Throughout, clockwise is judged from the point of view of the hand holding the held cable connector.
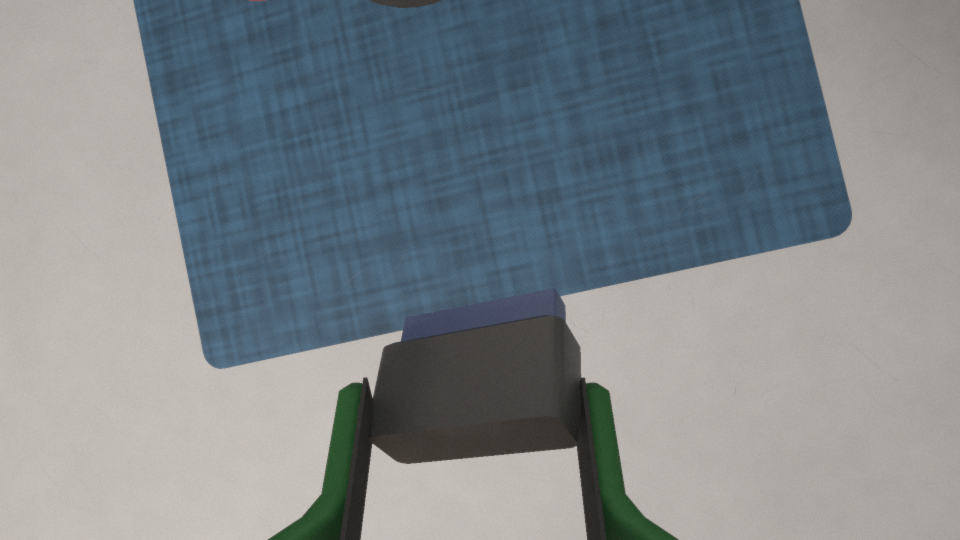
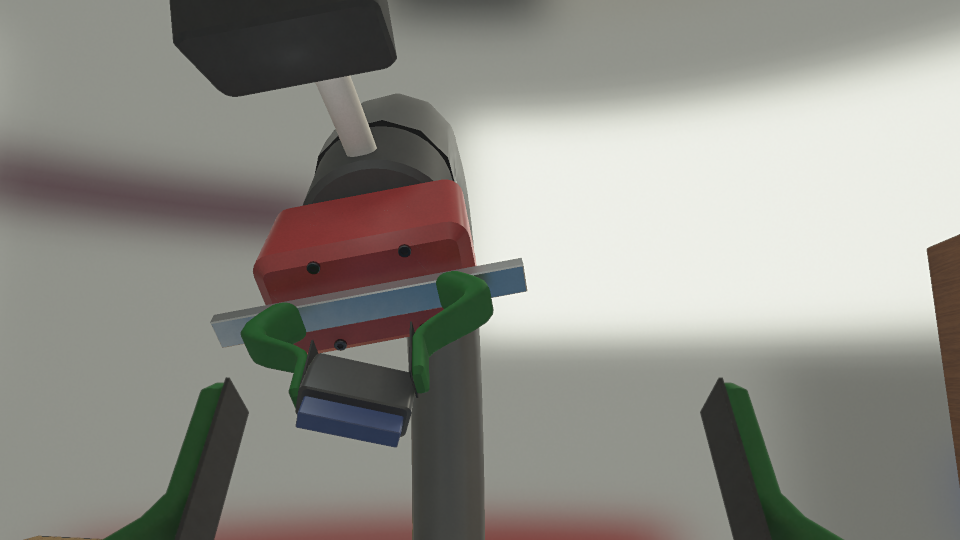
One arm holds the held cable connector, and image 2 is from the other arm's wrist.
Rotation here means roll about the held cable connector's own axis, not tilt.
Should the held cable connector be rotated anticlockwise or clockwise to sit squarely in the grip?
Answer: Clockwise
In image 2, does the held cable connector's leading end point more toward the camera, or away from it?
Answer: Toward
